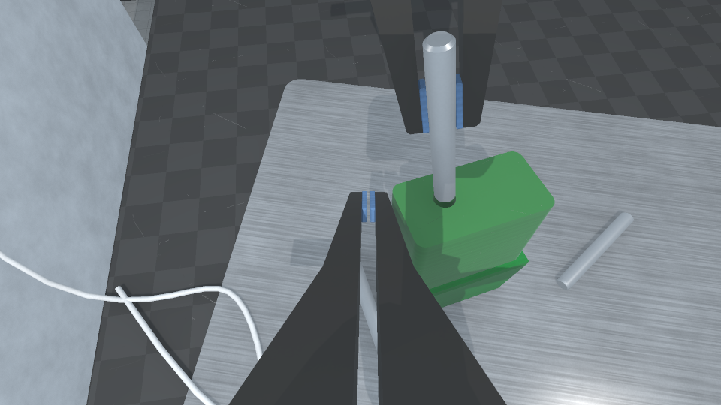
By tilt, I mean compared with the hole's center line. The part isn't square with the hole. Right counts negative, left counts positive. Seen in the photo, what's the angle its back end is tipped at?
9.1°
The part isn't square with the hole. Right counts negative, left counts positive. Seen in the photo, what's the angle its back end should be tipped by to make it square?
-9.1°
